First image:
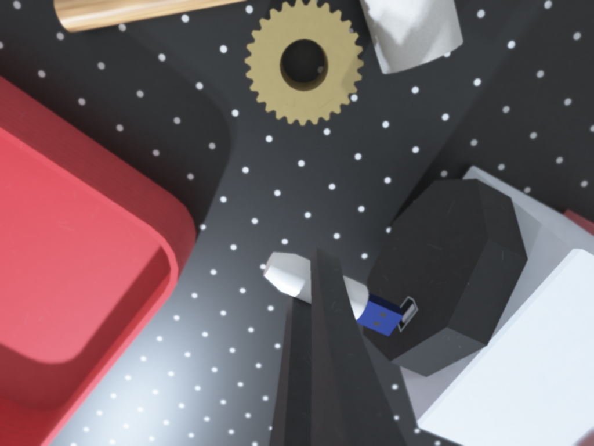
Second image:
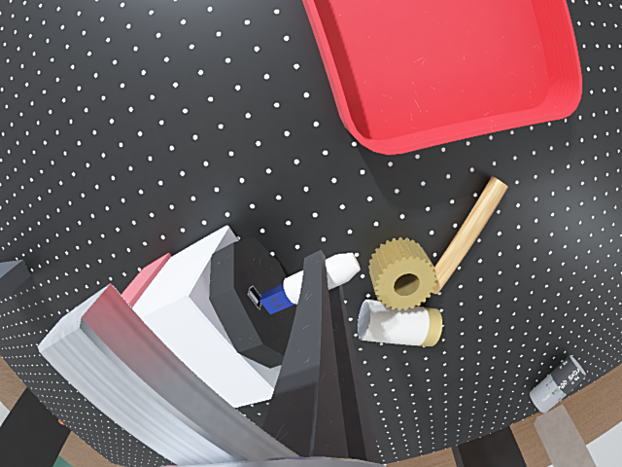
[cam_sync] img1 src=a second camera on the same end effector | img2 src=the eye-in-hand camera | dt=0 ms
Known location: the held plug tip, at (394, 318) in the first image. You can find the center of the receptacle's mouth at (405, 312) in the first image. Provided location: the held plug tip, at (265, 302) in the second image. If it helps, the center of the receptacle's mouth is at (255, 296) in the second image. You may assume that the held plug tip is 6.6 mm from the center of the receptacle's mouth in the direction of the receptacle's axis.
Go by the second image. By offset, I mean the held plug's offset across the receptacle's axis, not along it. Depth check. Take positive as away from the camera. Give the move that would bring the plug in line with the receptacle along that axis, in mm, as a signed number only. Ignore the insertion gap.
+6.6
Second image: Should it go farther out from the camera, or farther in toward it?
Farther out from the camera, 6.6 mm.
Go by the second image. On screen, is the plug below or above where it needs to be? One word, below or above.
below
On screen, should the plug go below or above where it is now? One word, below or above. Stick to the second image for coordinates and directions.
above
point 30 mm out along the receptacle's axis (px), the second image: (315, 269)
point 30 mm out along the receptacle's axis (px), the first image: (323, 274)
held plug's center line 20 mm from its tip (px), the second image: (307, 283)
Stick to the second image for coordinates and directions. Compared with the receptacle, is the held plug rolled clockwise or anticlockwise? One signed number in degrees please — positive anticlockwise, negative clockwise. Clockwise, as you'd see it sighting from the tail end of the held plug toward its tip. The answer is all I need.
0
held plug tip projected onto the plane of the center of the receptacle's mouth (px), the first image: (412, 327)
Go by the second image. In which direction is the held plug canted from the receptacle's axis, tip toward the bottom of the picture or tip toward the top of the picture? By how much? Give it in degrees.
1° down
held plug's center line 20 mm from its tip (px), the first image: (335, 292)
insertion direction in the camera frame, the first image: [0.89, 0.42, 0.19]
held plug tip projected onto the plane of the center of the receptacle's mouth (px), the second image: (252, 308)
